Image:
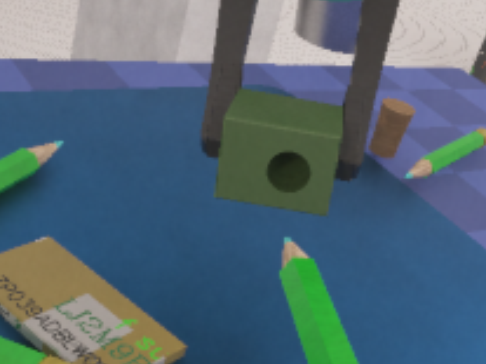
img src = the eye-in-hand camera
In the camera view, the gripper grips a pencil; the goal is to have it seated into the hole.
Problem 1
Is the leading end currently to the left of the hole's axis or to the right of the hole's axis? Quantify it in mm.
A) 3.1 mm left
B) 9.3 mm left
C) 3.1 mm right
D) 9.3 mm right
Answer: C
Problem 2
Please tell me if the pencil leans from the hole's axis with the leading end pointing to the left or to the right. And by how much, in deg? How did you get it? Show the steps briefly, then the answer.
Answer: Leading end at [286, 238]
50 mm back along its center line: [321, 332]
If it were straight, that would be at [268, 333]
The difference has a component of 51.7 px to the right
At about 4.52 px/mm, that's 51.7 / 4.52 = 11.4 mm
Its tail end leans asin(11.4 / 50) = 13° that way, so its leading end points to the left
So: 13 deg left
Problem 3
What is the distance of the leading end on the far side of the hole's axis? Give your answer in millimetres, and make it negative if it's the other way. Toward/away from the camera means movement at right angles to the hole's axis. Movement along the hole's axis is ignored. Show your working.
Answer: Leading end at [286, 238], hole at [288, 172]
Gap along the axis ≈ 11.3 mm
Pushed straight in, it lands at [289, 222]
Its miss has a component of 49.3 px further from the camera
Scale that way ≈ 3.2 px/mm
Offset = 49.3 / 3.2 = 15.4 mm
So: 15.4
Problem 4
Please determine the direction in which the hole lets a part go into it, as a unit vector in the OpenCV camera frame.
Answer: [0.01, -0.36, 0.93]
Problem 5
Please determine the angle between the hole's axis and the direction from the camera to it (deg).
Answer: 20
